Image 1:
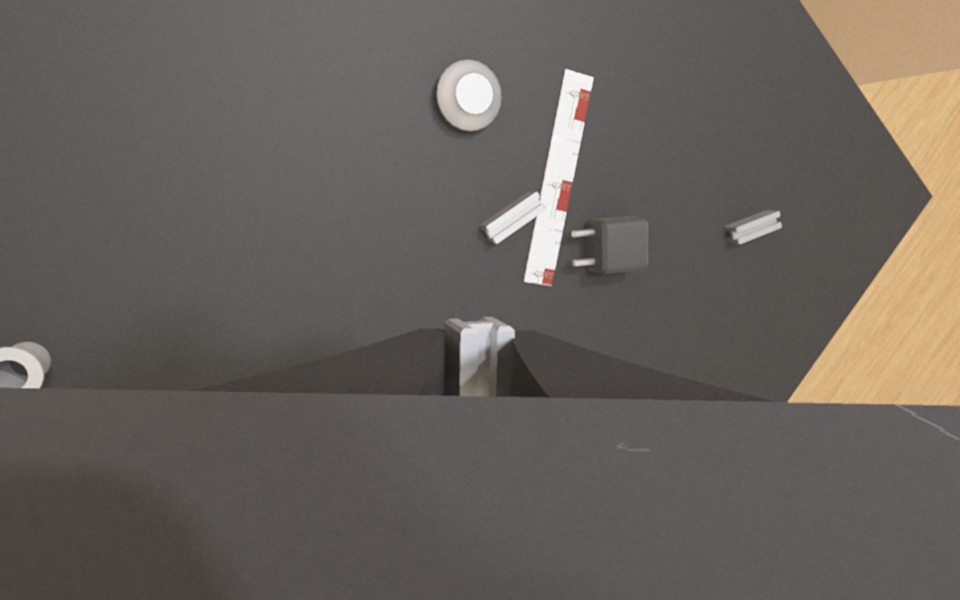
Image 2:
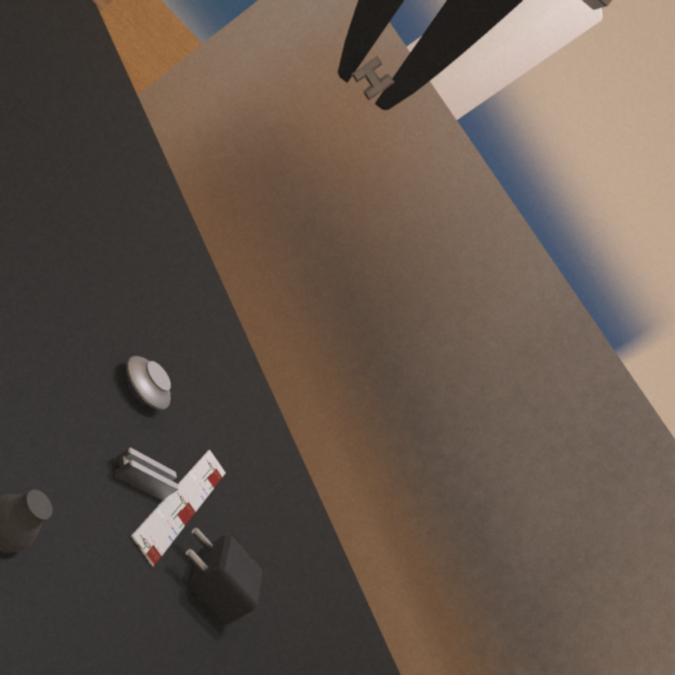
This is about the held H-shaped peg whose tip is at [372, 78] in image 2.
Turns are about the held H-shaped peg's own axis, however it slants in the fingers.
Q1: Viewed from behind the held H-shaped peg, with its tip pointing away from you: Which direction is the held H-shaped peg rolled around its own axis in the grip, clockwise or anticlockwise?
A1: anticlockwise
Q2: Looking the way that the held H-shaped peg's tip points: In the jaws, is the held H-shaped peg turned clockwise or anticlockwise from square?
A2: anticlockwise
